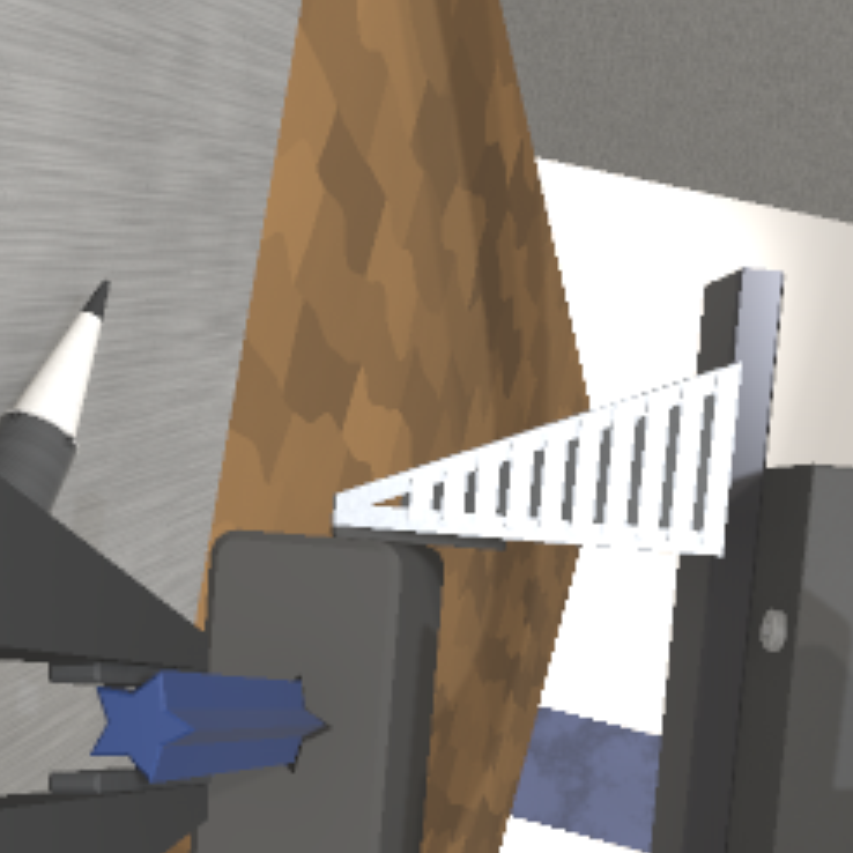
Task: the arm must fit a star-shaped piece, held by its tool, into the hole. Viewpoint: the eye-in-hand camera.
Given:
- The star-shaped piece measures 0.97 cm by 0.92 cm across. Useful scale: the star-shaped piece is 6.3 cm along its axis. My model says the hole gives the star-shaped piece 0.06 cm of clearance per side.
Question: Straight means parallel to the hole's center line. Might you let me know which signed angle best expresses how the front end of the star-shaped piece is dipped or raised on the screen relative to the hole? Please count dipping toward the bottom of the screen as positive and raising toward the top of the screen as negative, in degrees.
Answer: +4°
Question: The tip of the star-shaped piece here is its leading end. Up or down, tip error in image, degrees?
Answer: Down 4°
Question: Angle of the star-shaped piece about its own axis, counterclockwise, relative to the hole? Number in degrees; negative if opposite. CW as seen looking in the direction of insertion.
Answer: 0
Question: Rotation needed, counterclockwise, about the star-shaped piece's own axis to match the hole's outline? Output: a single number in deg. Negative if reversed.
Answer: 0
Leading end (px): [284, 720]
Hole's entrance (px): [280, 723]
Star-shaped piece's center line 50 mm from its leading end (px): [177, 724]
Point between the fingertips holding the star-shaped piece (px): [189, 727]
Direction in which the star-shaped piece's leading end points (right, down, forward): [0.13, -0.02, 0.99]
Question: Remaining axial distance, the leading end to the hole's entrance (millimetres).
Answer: Unclear when looking along the axis: about 0 to 9 mm. A side view would settle it.
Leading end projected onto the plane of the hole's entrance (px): [285, 720]
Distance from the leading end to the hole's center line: 0.6 mm
